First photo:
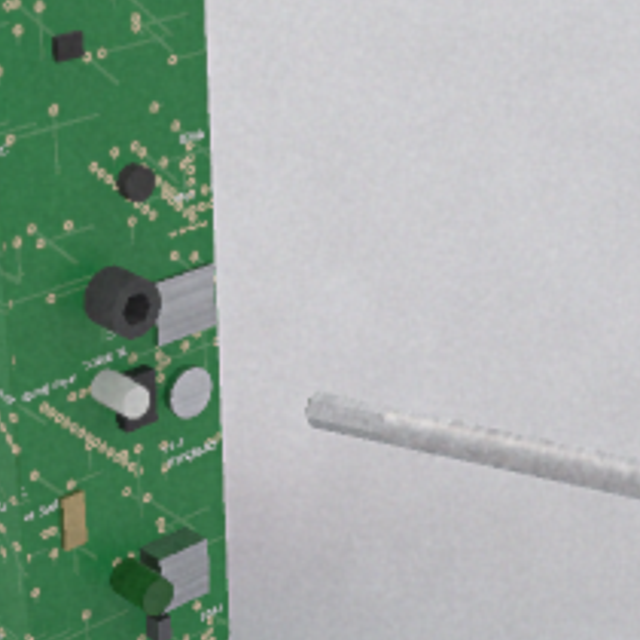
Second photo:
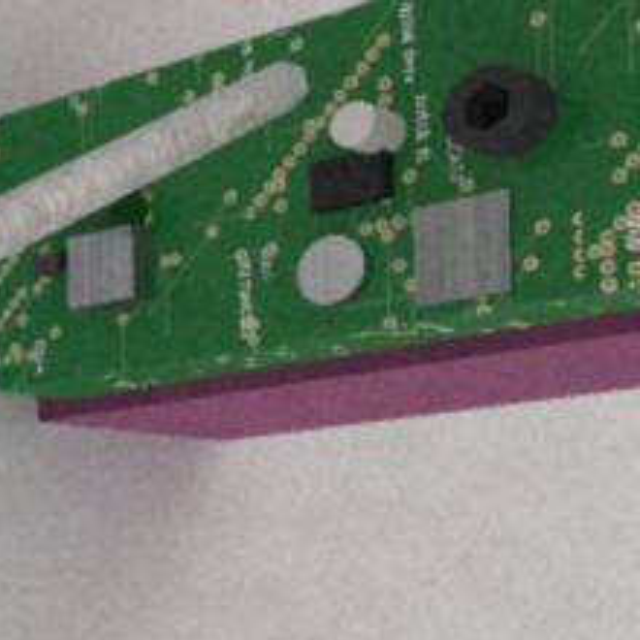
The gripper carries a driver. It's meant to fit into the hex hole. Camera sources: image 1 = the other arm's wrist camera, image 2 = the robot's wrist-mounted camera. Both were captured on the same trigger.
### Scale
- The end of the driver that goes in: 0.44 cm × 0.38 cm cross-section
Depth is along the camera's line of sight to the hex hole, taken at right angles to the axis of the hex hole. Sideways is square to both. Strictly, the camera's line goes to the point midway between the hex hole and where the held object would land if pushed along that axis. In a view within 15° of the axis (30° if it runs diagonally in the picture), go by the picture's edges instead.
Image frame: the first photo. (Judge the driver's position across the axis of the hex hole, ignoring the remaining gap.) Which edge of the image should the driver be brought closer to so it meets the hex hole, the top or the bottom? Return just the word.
top
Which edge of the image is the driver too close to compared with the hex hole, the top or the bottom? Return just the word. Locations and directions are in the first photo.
bottom
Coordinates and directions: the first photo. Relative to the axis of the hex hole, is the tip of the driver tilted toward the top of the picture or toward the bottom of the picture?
Down
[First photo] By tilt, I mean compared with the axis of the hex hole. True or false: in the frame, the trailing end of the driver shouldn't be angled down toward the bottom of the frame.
False
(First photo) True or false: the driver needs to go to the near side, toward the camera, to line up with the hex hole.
True
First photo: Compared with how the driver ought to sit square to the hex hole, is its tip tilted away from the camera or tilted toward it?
Toward it
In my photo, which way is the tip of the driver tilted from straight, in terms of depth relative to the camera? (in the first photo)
Toward the camera
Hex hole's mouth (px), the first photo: [136, 309]
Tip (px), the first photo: [312, 408]
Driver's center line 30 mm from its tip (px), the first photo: [551, 460]
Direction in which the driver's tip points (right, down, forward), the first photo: [-0.88, -0.13, 0.45]
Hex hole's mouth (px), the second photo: [486, 106]
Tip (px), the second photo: [286, 84]
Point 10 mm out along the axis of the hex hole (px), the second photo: [439, 89]
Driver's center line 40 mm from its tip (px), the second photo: [41, 206]
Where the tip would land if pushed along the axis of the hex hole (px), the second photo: [447, 138]
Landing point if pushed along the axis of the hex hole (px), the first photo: [151, 330]
